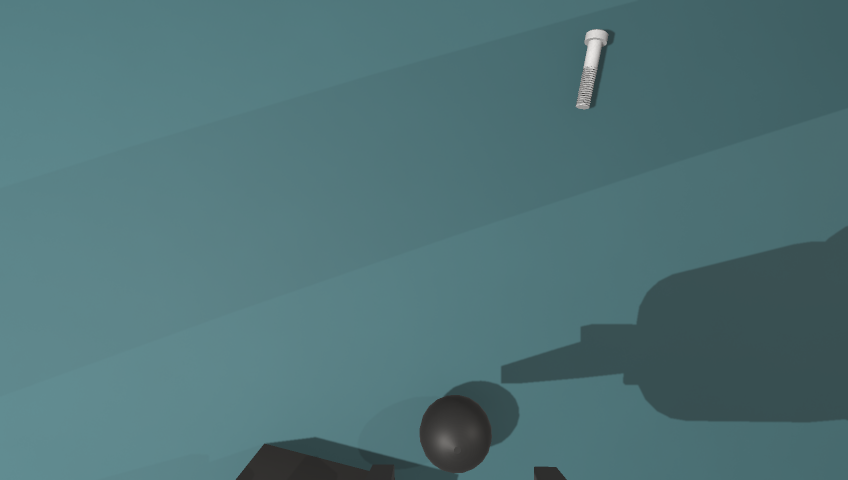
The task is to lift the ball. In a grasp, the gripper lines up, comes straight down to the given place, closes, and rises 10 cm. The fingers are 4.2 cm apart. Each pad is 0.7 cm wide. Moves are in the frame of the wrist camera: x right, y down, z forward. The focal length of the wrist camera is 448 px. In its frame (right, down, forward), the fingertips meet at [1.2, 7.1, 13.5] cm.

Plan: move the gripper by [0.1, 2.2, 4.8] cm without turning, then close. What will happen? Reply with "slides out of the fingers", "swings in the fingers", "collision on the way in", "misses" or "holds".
slides out of the fingers
